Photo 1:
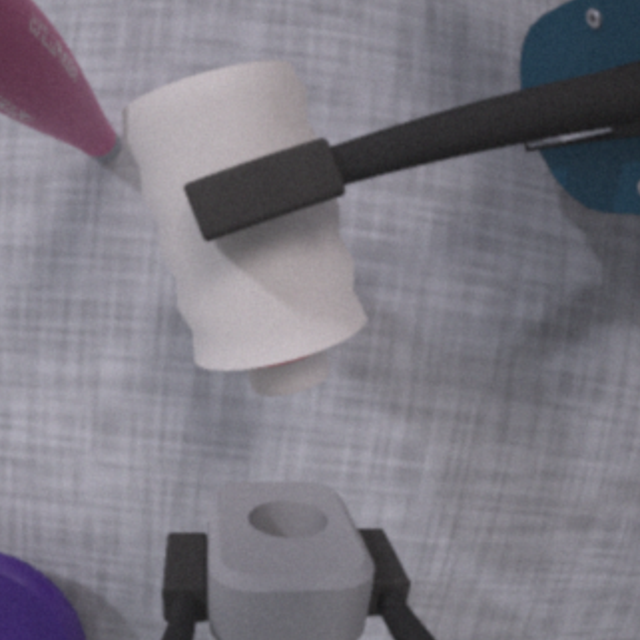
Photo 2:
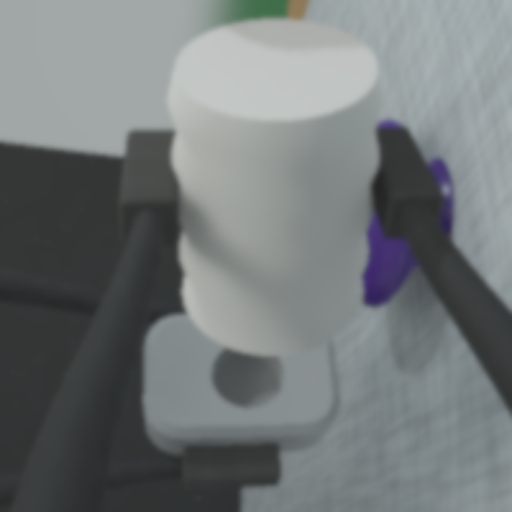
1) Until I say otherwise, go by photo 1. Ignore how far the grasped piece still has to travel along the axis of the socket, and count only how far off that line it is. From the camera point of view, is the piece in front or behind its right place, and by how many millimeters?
Behind, 2 mm
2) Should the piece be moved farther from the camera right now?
No
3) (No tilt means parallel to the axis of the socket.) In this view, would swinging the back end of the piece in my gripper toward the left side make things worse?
Yes
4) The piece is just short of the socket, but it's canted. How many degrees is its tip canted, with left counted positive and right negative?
-15°
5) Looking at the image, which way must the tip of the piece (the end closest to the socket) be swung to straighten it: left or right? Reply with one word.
left
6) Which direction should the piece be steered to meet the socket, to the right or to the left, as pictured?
It should be steered to the right.
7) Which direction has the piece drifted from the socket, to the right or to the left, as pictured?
It has drifted to the left.
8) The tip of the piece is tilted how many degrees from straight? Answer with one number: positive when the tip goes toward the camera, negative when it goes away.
-6°
